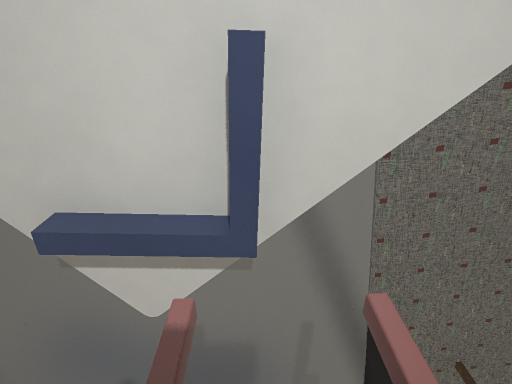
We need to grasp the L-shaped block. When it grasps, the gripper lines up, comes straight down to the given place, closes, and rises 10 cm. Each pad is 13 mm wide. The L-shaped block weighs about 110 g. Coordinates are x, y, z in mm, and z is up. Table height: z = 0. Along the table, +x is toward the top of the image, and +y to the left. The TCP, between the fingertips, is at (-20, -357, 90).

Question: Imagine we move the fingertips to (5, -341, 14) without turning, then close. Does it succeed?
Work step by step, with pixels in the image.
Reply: Open fingertips: (187, 185) and (302, 182)
Their height above the table: 14 mm
Way in: clear.
The fingers overlap it by 11 mm from their tips.
Width at the pads: 18 mm
Once gripped, the pads press on it head-on.
Weight: about 110 g
Center of mass: (190, 197), 37 mm horizontally from the middle of where it's gripped
The pads can hold that.
Answer: Yes.

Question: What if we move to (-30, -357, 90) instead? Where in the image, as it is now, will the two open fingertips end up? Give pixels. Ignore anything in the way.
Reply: (198, 323) and (360, 319)

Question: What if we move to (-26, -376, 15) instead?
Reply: (243, 226) and (351, 224)

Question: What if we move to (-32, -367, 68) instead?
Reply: (223, 290) and (362, 286)

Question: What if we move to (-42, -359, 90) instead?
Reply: (202, 341) and (358, 337)

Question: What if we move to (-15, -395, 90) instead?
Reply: (282, 299) and (452, 294)

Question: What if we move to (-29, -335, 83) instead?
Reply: (153, 311) and (309, 306)

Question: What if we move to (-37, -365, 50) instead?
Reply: (223, 274) and (347, 271)

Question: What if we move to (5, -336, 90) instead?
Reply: (136, 264) and (321, 259)
